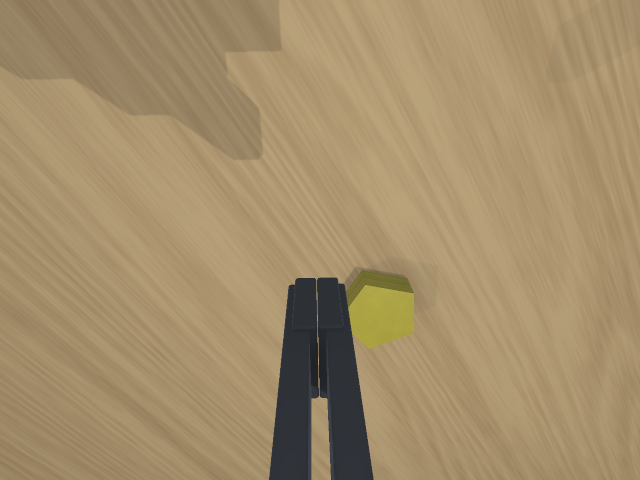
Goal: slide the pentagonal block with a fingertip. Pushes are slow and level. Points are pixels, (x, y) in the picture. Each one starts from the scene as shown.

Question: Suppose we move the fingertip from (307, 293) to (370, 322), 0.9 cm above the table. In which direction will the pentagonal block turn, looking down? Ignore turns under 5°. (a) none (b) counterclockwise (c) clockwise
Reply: b

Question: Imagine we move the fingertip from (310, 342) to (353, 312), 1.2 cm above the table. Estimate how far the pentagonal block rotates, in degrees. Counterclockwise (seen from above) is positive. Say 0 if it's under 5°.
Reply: -28

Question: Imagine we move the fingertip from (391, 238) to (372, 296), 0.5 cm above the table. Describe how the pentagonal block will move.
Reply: It slides, and turns counterclockwise by about 15° (seen from above).

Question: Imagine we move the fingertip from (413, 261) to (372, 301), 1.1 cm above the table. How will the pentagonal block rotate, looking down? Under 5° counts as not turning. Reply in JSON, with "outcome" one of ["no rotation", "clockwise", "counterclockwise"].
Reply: {"outcome": "counterclockwise"}

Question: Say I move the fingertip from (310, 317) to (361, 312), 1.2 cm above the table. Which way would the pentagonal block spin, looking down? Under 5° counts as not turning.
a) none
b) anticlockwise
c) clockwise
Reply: a
